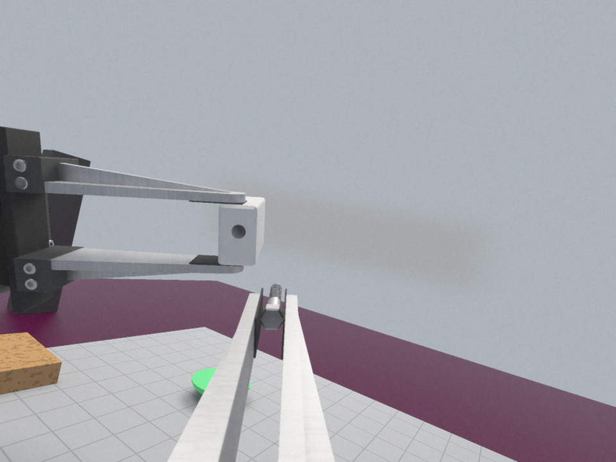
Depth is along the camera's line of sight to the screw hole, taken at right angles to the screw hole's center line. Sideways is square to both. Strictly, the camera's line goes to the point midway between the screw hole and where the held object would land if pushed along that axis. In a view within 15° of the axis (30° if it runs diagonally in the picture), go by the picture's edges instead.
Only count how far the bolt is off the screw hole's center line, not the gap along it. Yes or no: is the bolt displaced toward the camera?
No
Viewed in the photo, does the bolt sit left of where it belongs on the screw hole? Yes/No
No
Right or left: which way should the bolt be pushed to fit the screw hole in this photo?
It should be pushed to the left.
